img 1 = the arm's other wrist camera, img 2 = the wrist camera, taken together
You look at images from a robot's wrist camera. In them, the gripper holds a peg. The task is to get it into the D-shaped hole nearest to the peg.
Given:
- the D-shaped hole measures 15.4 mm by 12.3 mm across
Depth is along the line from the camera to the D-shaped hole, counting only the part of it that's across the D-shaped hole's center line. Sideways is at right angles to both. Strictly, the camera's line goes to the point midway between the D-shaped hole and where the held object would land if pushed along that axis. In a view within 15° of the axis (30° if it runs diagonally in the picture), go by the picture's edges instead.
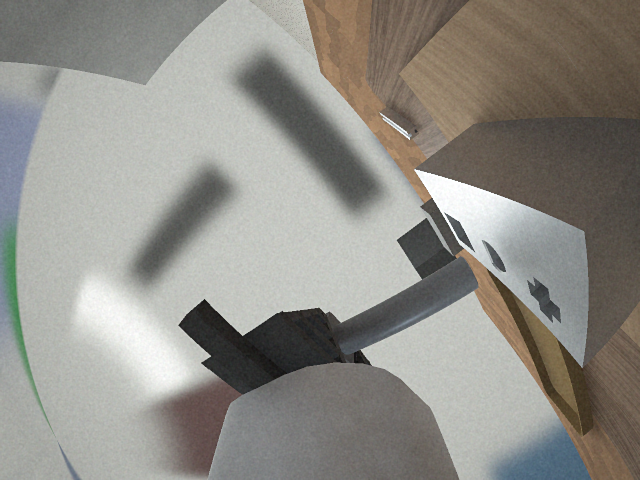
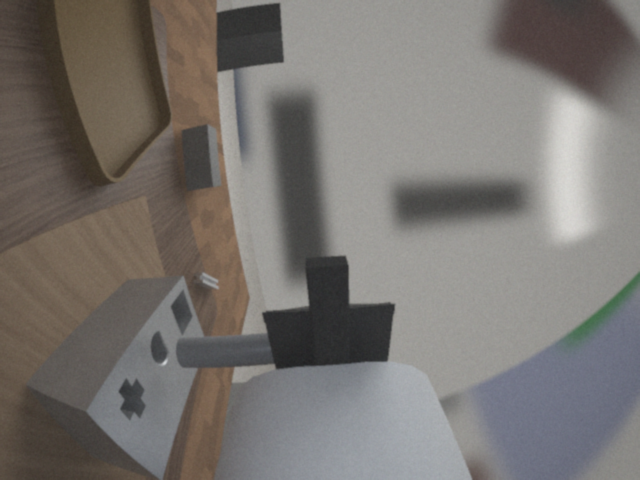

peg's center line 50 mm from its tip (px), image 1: (363, 330)
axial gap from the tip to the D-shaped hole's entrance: 11.4 mm

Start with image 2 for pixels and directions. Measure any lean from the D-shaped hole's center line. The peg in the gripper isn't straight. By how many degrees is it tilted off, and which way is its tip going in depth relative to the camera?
5°, tip toward the camera

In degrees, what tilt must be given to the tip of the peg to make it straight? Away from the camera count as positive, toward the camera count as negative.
+5°
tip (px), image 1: (470, 271)
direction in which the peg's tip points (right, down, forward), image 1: [0.79, -0.52, -0.32]
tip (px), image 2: (181, 352)

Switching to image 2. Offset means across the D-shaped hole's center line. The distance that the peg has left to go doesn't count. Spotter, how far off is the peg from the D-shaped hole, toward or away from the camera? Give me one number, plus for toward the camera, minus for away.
-1.2 mm
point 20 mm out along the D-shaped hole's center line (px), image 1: (454, 287)
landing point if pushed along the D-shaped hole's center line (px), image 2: (161, 351)

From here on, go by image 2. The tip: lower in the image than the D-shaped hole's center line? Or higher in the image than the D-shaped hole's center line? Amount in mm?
lower, 1.6 mm
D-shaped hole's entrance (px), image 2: (160, 348)
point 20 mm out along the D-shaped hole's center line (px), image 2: (196, 349)
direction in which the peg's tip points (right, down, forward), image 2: [-0.98, 0.09, -0.17]
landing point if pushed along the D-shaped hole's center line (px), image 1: (492, 254)
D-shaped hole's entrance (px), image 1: (493, 257)

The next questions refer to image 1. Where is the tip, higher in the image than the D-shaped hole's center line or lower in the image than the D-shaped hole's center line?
higher

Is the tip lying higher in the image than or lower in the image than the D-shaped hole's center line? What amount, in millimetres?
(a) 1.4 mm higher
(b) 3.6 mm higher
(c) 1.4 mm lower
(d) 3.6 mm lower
a

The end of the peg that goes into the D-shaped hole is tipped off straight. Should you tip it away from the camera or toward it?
away

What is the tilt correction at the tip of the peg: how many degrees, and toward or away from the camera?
2° away from the camera
